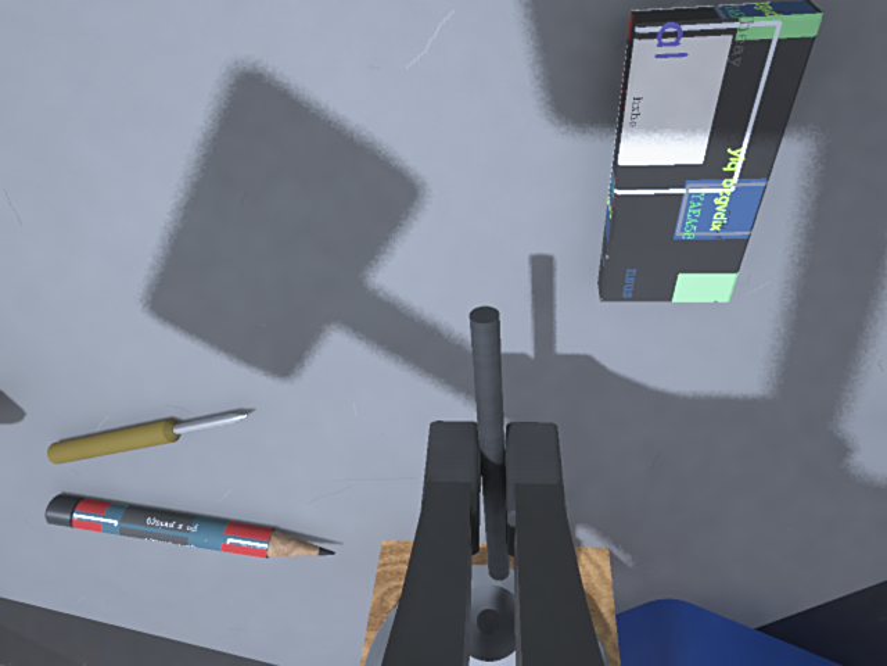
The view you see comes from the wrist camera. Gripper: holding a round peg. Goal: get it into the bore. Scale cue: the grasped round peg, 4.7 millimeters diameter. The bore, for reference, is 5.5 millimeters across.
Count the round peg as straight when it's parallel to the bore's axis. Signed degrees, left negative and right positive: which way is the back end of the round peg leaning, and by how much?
+3°
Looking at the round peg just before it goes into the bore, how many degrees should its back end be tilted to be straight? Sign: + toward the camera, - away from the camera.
+7°
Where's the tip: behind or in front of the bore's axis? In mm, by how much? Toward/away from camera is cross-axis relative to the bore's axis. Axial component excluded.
Behind, 7.7 mm
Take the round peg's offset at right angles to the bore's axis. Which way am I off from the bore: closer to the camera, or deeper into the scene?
Deeper into the scene.
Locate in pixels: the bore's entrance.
(488, 621)
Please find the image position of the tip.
(498, 571)
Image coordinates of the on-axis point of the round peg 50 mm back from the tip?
(489, 408)
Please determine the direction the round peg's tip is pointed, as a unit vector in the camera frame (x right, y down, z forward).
[0.09, 0.80, 0.60]
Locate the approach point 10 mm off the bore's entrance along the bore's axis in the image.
(485, 603)
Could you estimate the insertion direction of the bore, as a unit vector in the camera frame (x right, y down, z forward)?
[0.12, 0.71, 0.69]
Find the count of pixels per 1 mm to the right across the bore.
4.5
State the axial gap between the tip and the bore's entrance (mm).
7.0 mm
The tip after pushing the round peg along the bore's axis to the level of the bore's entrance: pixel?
(500, 584)
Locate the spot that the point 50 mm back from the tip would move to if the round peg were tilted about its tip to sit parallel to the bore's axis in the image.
(481, 437)
